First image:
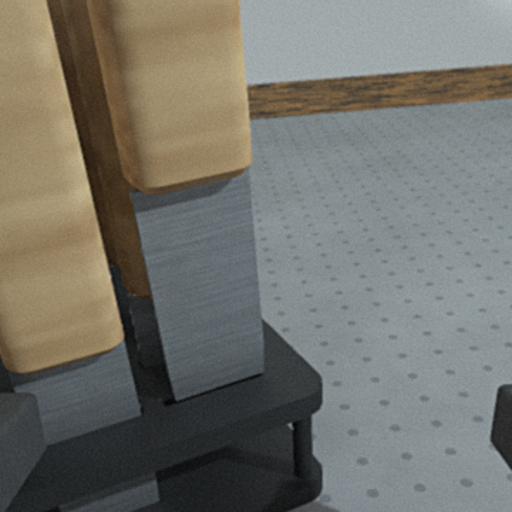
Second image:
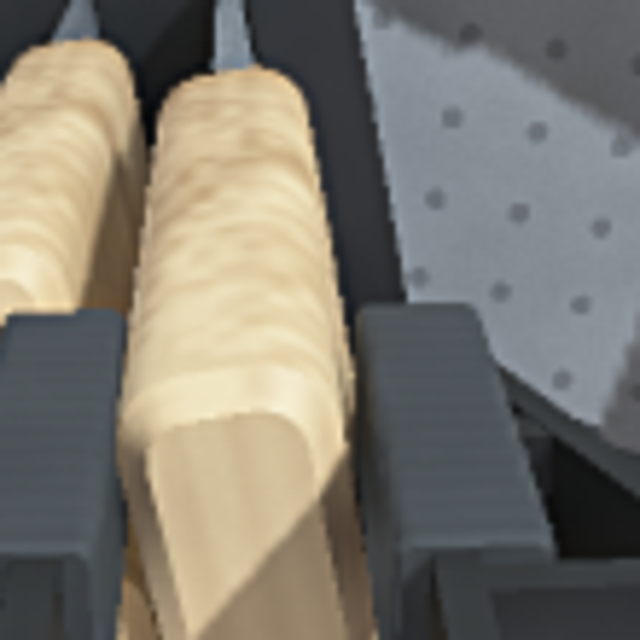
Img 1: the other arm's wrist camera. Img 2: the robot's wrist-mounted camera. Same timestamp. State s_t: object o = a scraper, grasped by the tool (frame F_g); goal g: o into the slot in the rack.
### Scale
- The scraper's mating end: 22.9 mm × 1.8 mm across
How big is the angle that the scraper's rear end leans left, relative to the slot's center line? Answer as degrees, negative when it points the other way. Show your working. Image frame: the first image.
Leading end at (220, 384)
50 mm back along its center line: (187, 163)
If it were straight, that would be at (191, 161)
The difference has a component of 4.1 px left
At about 5.52 px/mm, that's 4.1 / 5.52 = 0.7 mm
Its rear end leans asin(0.7 / 50) = 1° that way, so its leading end points right
So: 1
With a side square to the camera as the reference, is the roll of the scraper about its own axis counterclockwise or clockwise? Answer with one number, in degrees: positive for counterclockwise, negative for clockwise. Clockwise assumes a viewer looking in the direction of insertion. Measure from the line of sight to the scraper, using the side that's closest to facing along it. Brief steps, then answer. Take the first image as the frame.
Across its leading end, its midline runs from (175, 399) to (262, 370)
Square to the camera, that would run from (173, 391) to (267, 378)
So it's rolled about 17° counterclockwise
So: 17
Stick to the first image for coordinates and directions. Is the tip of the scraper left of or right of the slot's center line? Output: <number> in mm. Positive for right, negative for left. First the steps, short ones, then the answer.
Leading end at (220, 384), slot at (211, 386)
Gap along the axis ≈ 0.3 mm
Pushed straight in, it lands at (220, 386)
Its miss has a component of 8.5 px right
Scale that way ≈ 4.31 px/mm
Offset = 8.5 / 4.31 = 2.0 mm
So: 2.0
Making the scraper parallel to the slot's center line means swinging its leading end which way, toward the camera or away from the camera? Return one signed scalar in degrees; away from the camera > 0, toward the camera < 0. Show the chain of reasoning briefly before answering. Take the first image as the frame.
If it were straight, the scraper would be seen about 55° from end-on
It's seen about 54° from end-on
Its rear end leans 55 - 54 = 1° toward the camera, so its leading end points away from the camera
So: -1
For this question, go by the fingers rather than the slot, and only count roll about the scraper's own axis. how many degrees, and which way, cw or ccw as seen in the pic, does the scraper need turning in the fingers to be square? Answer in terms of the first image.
10° cw
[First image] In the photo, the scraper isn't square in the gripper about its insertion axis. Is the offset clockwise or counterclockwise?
Counterclockwise
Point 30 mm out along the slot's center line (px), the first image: (195, 266)
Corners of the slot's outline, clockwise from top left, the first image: (161, 399), (255, 369), (260, 374), (165, 405)
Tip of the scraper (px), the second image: (245, 47)
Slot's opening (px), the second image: (242, 62)
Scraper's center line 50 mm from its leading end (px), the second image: (246, 191)
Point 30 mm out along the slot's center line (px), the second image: (237, 137)
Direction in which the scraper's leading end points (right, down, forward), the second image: [0.00, -0.44, 0.90]
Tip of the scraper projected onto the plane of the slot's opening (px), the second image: (245, 47)
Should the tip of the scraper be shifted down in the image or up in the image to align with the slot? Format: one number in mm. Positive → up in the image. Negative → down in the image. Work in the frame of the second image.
-2.0
